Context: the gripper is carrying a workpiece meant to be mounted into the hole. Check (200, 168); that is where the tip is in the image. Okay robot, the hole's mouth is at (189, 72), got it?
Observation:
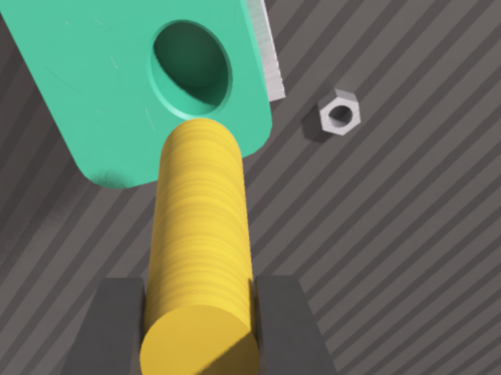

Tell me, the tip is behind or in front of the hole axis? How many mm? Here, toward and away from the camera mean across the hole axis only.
9 mm behind

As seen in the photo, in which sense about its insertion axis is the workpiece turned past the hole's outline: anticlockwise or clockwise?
clockwise

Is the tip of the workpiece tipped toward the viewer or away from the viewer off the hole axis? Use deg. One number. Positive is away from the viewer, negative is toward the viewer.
0
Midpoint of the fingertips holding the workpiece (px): (200, 306)
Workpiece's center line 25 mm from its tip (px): (200, 239)
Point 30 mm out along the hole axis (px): (187, 133)
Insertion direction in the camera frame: [-0.02, -0.61, 0.79]
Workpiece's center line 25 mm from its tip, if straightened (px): (200, 239)
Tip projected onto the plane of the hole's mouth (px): (201, 108)
